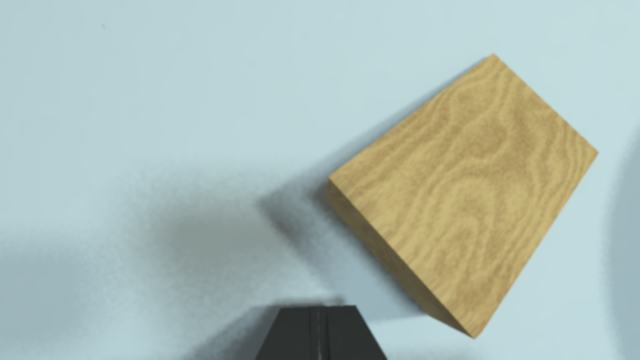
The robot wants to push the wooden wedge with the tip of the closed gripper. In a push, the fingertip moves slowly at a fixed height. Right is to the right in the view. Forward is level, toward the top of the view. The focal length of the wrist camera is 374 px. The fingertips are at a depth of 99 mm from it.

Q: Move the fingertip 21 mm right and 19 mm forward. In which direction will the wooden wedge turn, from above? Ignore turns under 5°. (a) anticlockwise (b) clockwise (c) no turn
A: c
